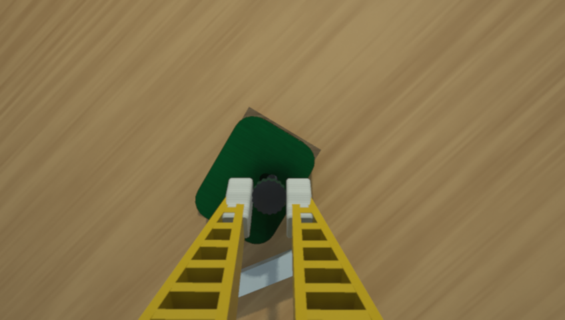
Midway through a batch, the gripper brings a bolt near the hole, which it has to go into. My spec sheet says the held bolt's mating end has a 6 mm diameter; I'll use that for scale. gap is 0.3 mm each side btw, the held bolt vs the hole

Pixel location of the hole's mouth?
(265, 179)

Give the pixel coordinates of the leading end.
(272, 180)

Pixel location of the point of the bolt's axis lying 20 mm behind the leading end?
(270, 188)

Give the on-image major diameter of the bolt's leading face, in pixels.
11 px

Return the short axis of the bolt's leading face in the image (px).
11 px

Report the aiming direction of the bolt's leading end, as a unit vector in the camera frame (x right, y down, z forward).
[0.00, -0.12, 0.99]

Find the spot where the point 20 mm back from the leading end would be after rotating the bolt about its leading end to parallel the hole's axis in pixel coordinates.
(270, 186)

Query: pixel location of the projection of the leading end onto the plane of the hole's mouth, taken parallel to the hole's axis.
(272, 179)

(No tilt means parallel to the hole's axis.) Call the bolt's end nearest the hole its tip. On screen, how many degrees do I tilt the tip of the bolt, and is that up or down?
2°, down

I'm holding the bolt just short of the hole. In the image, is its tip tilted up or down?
Up

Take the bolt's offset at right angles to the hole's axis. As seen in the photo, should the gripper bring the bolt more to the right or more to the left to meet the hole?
It should bring it more to the left.

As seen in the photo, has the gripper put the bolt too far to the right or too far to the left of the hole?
It has put it too far to the right.

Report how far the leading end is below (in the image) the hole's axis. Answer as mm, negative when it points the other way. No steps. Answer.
0.0
